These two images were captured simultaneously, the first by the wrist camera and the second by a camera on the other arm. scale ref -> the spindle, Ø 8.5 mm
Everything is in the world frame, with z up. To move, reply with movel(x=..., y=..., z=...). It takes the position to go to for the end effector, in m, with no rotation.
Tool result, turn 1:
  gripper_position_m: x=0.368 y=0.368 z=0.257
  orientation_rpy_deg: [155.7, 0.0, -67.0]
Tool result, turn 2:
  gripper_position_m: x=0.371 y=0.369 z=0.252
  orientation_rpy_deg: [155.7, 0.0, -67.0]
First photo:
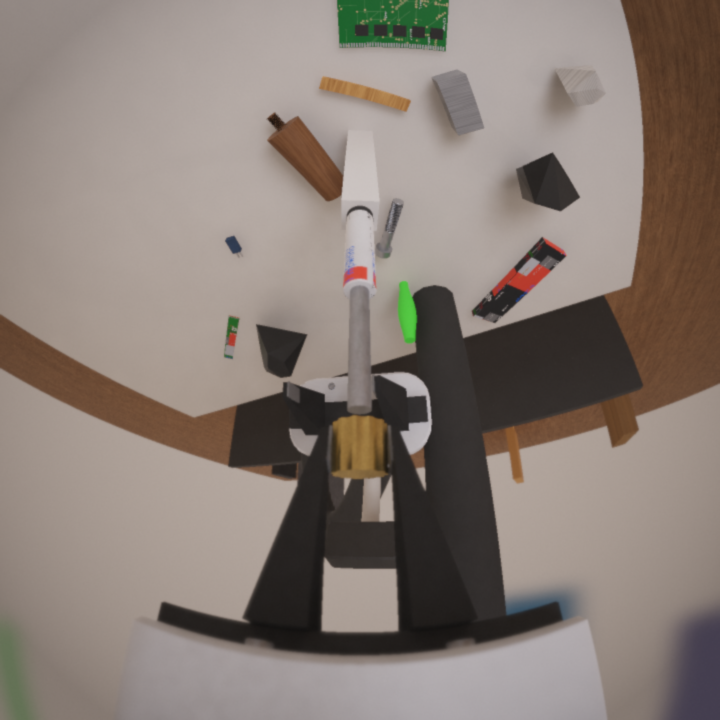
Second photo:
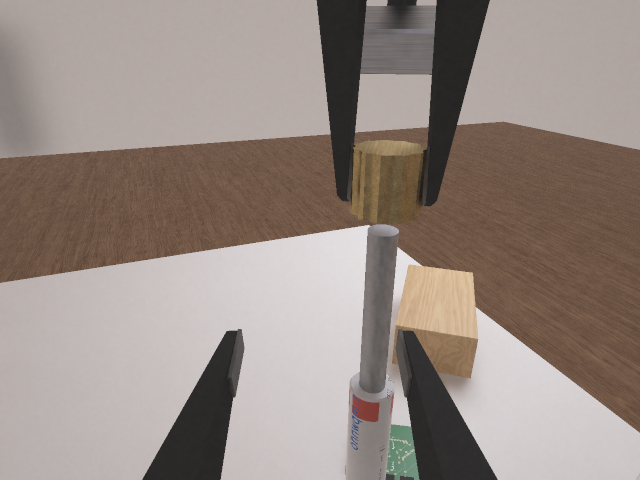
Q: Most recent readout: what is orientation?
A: [155.7, 0.0, -67.0]
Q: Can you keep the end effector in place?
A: movel(x=0.371, y=0.369, z=0.252)
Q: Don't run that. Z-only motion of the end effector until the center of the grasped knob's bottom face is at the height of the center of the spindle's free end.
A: movel(x=0.371, y=0.369, z=0.246)
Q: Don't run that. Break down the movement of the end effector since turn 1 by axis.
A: x=0.003 y=0.001 z=-0.005
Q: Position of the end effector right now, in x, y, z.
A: x=0.371 y=0.369 z=0.252
